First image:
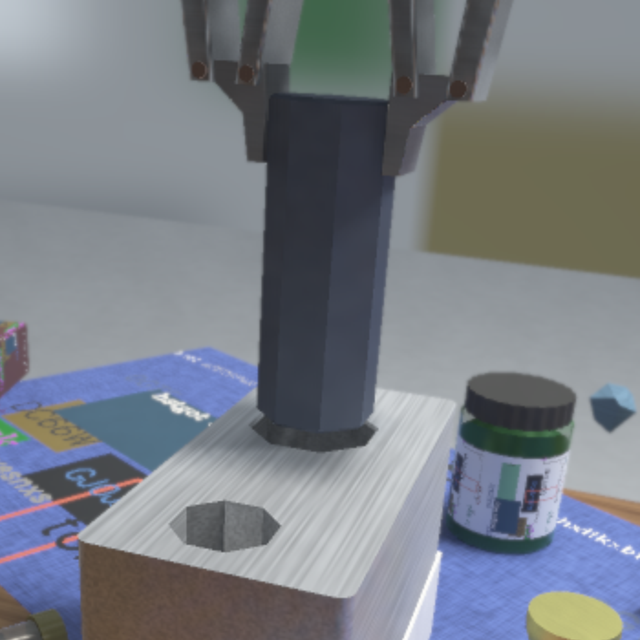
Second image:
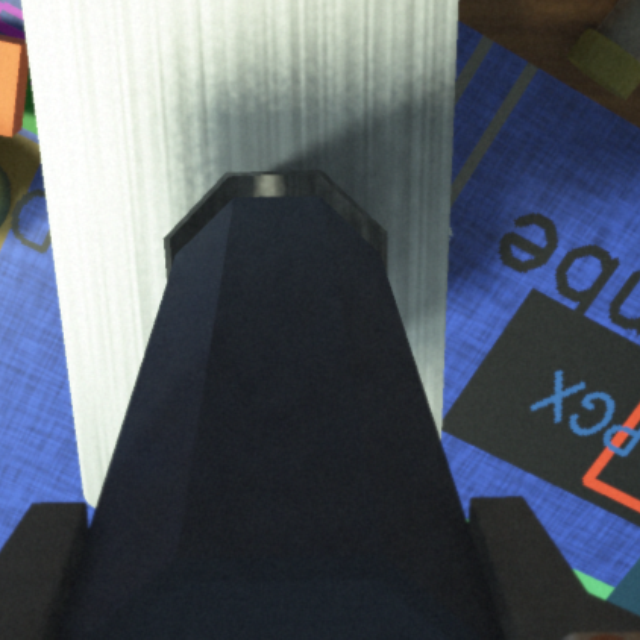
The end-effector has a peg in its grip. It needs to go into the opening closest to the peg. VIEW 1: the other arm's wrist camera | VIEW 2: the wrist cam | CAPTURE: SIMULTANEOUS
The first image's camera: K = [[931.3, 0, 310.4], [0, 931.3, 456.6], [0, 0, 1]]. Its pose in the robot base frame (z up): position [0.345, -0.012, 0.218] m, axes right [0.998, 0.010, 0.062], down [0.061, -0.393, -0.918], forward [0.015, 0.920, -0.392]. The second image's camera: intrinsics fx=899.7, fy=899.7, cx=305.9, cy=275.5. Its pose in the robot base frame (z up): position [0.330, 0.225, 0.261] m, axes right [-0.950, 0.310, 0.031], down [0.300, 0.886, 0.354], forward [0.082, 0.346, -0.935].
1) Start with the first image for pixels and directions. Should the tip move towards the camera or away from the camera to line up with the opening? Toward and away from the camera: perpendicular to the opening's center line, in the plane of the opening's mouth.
Towards
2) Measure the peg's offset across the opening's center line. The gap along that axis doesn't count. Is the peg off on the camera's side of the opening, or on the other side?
the other side
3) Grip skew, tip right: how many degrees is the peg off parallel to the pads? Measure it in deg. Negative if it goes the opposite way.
0
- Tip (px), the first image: (315, 413)
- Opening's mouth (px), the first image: (314, 426)
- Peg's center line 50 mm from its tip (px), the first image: (325, 264)
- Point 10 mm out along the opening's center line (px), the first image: (315, 399)
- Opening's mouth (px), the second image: (277, 278)
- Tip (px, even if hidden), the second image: (278, 291)
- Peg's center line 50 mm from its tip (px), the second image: (279, 433)
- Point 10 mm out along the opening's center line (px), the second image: (277, 298)
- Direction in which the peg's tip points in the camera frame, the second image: [-0.03, -0.35, 0.93]
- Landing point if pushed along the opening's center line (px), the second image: (278, 282)
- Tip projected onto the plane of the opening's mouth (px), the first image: (314, 426)
